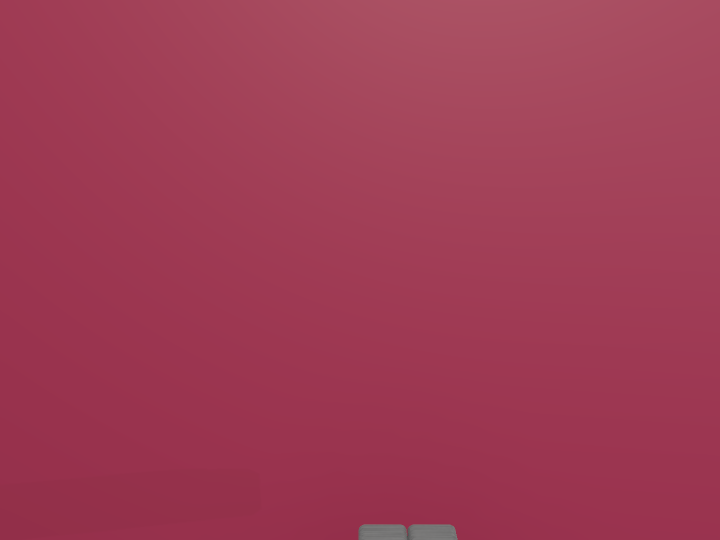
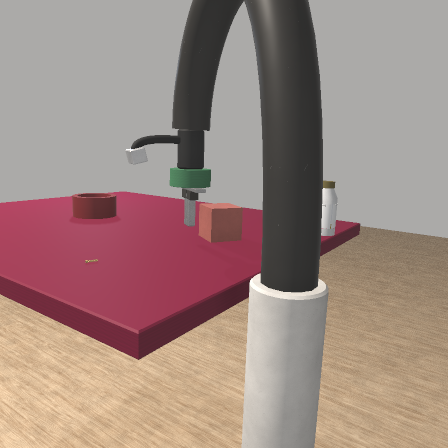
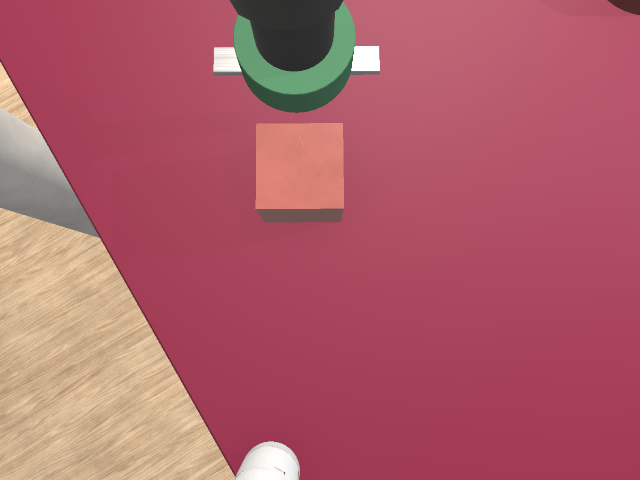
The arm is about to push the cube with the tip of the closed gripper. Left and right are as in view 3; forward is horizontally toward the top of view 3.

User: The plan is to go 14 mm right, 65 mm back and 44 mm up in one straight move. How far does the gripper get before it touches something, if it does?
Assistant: About 30 mm
